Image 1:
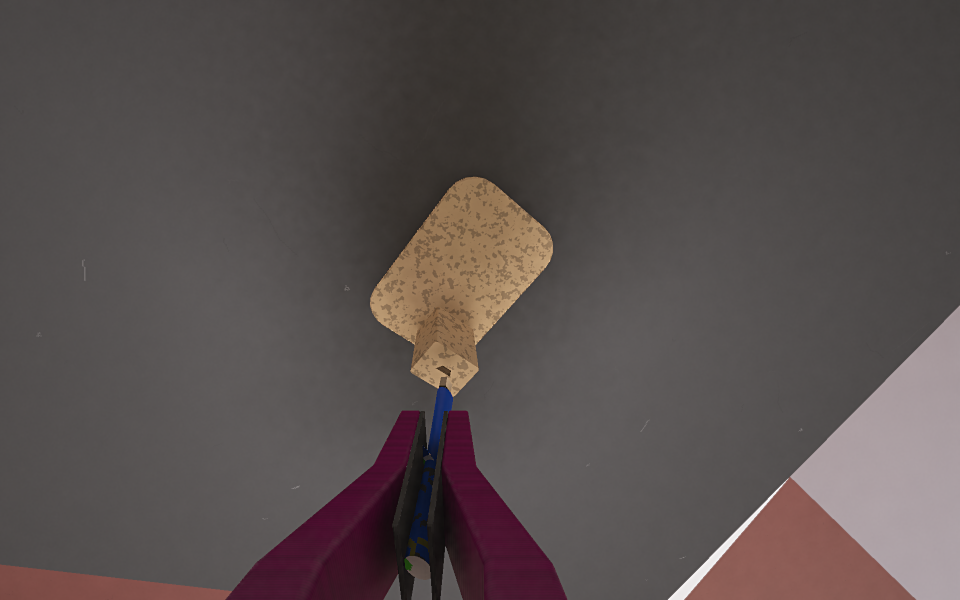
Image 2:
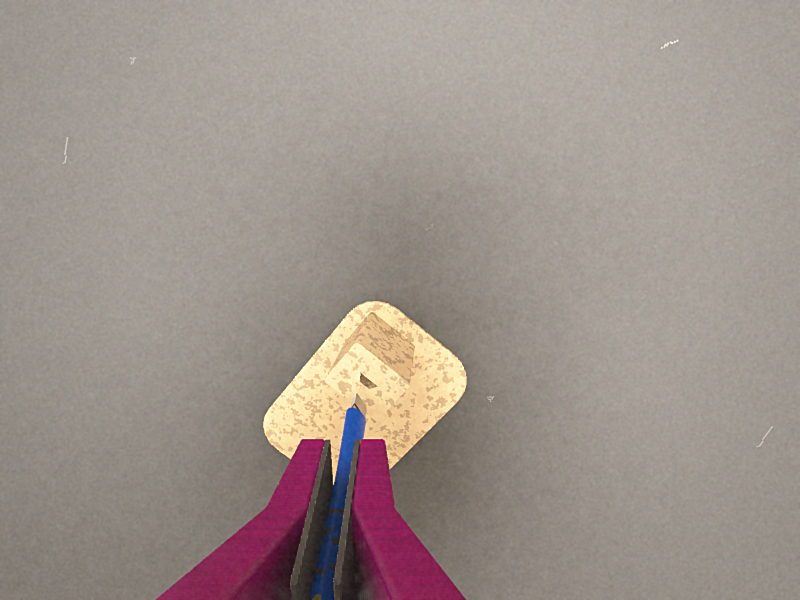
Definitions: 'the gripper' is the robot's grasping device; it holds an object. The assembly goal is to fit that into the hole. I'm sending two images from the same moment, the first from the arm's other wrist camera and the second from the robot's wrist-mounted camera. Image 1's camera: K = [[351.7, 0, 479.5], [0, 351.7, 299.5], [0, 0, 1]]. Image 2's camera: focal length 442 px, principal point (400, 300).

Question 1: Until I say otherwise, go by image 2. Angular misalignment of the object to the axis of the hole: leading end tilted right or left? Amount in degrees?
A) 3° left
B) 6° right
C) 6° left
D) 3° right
C
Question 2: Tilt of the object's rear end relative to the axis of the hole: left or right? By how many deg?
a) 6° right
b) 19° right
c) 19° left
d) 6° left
a
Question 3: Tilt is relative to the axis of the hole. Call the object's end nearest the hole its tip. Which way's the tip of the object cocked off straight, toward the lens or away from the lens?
Toward
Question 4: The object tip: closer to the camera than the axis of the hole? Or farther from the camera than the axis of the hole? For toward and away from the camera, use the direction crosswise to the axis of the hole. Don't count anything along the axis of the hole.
farther
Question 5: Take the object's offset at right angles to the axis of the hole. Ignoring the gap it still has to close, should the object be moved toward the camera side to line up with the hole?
Yes
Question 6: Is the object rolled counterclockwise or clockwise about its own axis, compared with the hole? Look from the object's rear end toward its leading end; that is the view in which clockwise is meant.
clockwise
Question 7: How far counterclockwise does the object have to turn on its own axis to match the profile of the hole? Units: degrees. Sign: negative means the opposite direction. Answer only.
22
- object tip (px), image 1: (447, 381)
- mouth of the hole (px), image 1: (444, 370)
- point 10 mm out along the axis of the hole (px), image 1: (444, 389)
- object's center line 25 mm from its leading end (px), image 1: (438, 438)
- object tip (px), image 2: (358, 400)
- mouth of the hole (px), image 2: (366, 382)
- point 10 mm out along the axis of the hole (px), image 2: (360, 401)
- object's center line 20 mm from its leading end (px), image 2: (350, 454)
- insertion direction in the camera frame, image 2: [0.08, -0.27, 0.96]
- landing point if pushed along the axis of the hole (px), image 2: (363, 386)
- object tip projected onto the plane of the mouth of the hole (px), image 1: (447, 367)
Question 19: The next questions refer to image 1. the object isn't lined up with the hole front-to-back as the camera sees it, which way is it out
forward, toward the camera
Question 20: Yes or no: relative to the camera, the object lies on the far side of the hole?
No
